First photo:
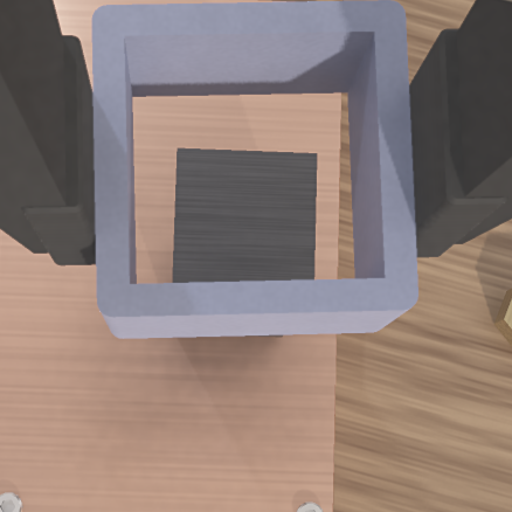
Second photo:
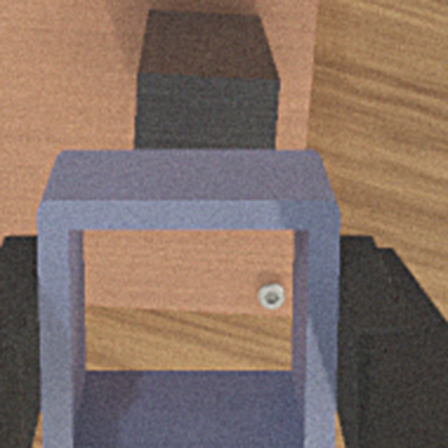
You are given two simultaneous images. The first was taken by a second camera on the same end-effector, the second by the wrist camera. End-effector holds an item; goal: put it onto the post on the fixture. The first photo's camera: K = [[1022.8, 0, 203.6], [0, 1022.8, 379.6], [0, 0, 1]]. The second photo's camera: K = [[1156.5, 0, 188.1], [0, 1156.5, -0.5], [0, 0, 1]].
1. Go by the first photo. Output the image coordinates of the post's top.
(245, 219)

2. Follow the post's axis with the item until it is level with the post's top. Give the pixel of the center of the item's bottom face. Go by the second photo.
(188, 184)

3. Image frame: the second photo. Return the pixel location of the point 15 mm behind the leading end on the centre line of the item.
(188, 322)

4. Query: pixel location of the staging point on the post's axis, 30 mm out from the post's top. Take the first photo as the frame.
(257, 168)

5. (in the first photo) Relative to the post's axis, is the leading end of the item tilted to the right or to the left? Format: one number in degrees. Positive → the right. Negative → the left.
0

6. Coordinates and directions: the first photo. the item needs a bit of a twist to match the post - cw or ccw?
cw

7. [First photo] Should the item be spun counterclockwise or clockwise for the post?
Clockwise

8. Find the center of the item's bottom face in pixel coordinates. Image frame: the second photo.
(188, 274)

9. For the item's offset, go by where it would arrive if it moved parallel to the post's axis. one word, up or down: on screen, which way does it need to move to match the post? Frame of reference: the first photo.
up

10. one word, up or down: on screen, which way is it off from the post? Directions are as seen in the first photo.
down

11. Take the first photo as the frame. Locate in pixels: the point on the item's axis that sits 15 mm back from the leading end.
(250, 168)

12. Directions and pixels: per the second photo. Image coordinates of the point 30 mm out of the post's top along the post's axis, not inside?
(207, 205)

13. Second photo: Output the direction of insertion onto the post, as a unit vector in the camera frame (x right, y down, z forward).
[0.00, -0.18, 0.98]

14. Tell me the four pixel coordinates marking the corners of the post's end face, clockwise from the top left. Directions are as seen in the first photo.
(176, 147), (317, 153), (314, 291), (172, 286)

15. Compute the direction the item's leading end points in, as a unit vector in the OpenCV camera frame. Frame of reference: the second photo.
[0.00, -0.19, 0.98]

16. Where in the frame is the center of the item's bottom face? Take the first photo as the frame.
(243, 200)

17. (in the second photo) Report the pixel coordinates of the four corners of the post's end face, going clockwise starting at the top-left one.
(137, 72), (280, 80), (270, 216), (130, 208)

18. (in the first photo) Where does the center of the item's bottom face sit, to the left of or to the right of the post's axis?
Left

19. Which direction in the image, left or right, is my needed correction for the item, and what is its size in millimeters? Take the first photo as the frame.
Right, 2.7 mm

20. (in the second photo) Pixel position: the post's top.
(204, 145)

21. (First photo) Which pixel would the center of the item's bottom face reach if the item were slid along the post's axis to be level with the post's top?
(230, 259)

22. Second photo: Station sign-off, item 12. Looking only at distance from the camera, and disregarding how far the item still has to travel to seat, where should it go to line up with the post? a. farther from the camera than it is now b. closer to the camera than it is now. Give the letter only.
b

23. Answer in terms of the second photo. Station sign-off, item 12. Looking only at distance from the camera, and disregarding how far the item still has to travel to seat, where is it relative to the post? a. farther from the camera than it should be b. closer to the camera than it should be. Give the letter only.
a
